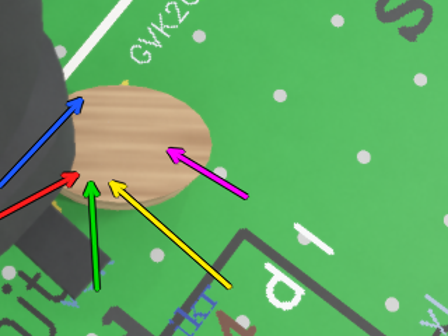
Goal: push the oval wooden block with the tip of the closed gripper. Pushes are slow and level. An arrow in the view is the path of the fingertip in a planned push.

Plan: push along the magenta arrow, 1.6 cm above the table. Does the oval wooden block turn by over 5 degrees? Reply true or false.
true
